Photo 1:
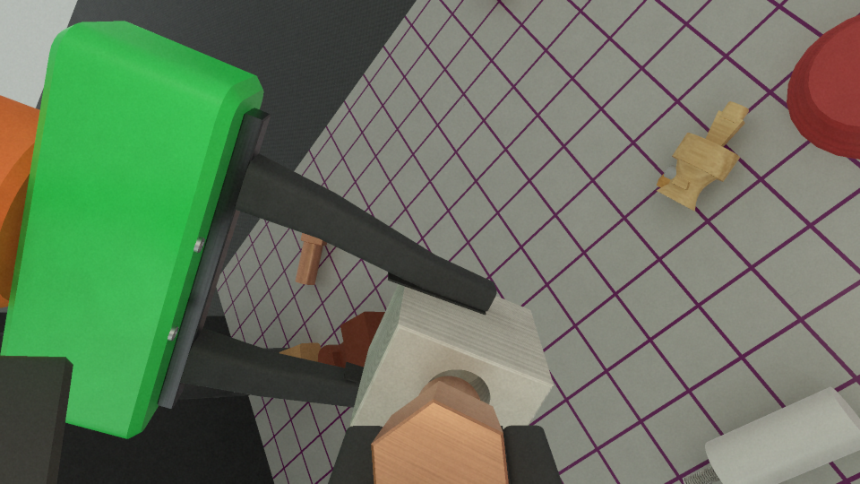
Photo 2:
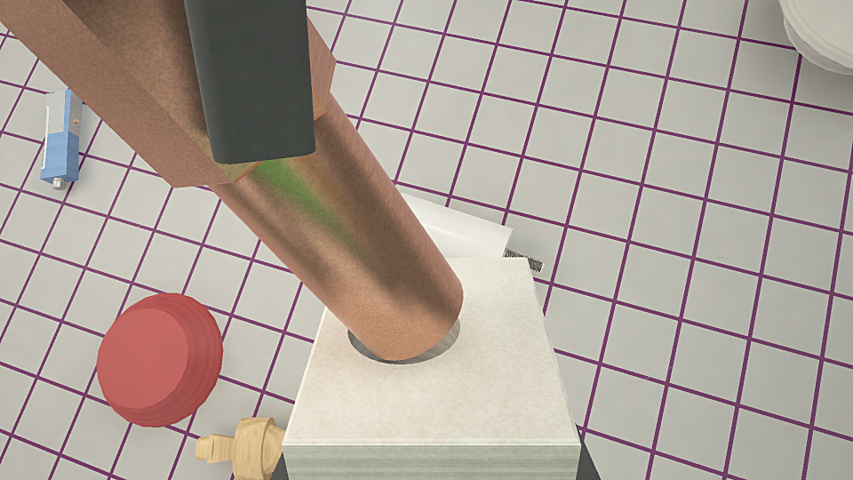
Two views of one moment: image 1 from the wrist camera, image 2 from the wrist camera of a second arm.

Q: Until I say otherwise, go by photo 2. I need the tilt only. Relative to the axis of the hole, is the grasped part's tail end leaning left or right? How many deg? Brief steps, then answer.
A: Tip at (411, 310)
50 mm back along its center line: (219, 77)
If it were straight, that would be at (398, 8)
The difference has a component of 175.5 px left
At about 7.79 px/mm, that's 175.5 / 7.79 = 22.5 mm
Its tail end leans asin(22.5 / 50) = 27° that way, so its tip points right
So: Left, 27°
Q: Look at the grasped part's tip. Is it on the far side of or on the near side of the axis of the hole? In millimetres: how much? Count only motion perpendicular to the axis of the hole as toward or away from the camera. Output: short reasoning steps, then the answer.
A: Photo 2: tip at (411, 310), hole at (404, 326)
Photo 1: tip at (448, 410), hole at (456, 397)
Let g be the gap along the axis, d the offset away from photo 2's camera, and s the offset to the right in photo 2
s ≈ 1.5 mm
In photo 2 it looks 2.7 mm out along the axis: 0.79 g + 0.61 d - 0.01 s = 2.7
In photo 1 it looks -2.6 mm across the axis (right is positive): 0.93 d - 0.36 s = -2.6
Solving: g = 5.1 mm, d = -2.2 mm
So: Near side, 2.2 mm
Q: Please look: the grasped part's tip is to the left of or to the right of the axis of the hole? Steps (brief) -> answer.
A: Tip at (411, 310), hole at (404, 326)
Gap along the axis ≈ 5.2 mm
Pushed straight in, it lands at (412, 333)
Its miss has a component of 8.0 px right
Scale that way ≈ 5.37 px/mm
Offset = 8.0 / 5.37 = 1.5 mm
So: Right
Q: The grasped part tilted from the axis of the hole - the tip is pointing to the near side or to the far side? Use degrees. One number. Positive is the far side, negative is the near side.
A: 12
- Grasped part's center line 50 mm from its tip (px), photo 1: (443, 449)
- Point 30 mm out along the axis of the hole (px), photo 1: (458, 469)
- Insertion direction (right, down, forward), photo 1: [0.03, -0.36, 0.93]
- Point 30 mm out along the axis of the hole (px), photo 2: (396, 177)
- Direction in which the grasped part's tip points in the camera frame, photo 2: [0.46, 0.66, 0.60]
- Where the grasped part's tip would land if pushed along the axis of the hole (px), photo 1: (448, 399)
